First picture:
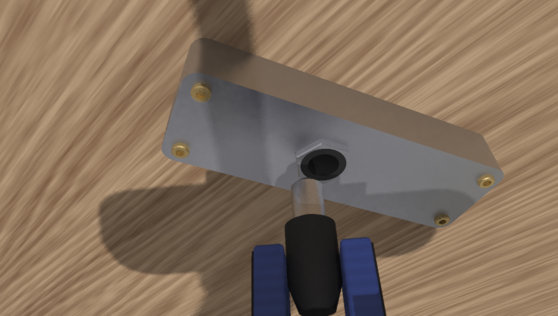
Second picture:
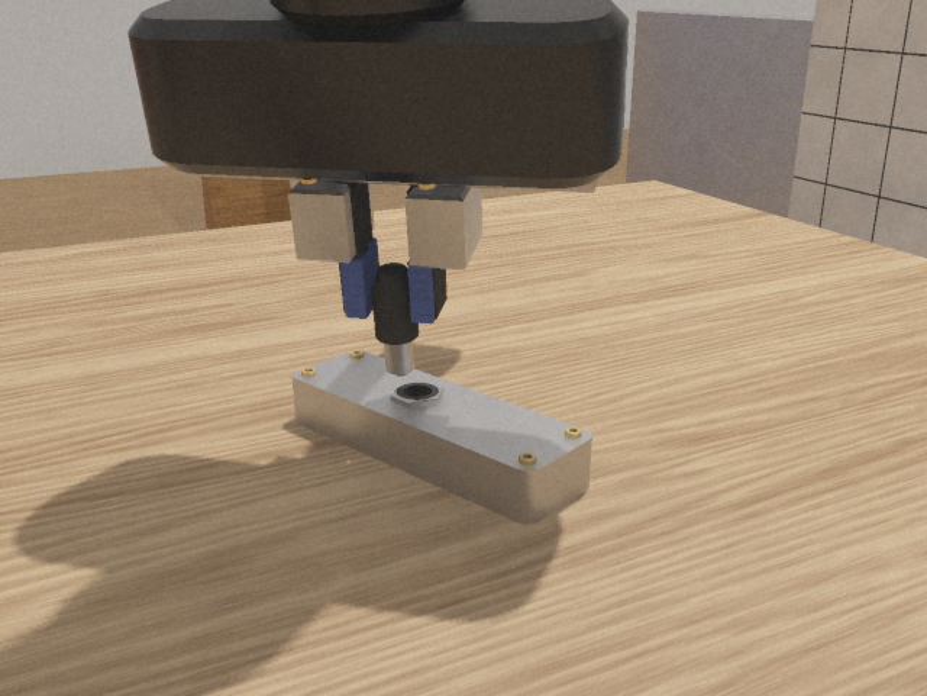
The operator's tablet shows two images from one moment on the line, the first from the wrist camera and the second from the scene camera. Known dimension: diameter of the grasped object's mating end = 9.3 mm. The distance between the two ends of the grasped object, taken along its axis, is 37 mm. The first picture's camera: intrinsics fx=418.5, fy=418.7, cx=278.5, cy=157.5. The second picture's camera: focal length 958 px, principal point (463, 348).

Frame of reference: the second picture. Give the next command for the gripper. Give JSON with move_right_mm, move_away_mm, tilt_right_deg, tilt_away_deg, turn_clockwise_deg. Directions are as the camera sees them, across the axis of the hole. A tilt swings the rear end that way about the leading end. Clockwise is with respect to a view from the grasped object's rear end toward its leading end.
{"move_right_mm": 5.6, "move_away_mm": -1.4, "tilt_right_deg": 3, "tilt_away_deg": 9, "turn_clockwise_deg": 0}
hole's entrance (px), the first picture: (323, 165)
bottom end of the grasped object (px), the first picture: (306, 183)
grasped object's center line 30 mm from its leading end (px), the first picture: (315, 283)
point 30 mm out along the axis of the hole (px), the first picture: (335, 250)
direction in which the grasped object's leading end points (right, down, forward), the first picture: [-0.04, -0.81, 0.59]
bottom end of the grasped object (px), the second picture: (400, 371)
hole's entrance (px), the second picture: (417, 391)
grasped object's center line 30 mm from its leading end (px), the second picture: (393, 289)
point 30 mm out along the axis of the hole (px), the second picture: (416, 304)
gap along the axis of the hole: 6.5 mm
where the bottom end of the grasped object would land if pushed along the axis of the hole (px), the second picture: (400, 389)
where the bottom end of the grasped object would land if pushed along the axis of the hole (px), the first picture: (304, 167)
